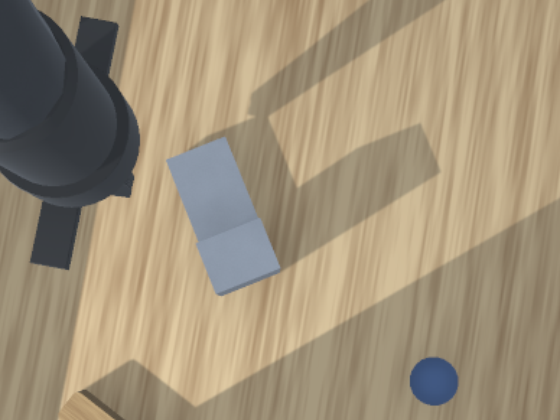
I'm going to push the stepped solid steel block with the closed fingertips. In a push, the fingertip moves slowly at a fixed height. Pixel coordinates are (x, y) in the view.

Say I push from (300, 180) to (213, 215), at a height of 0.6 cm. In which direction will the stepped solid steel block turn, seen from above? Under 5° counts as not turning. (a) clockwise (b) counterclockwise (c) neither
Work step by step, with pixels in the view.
In the view, it goes mostly left.
The center of mass is at (230, 235).
The push's line passes above the center of mass.
Pushing left, above the center of mass, turns it counterclockwise.
Answer: b
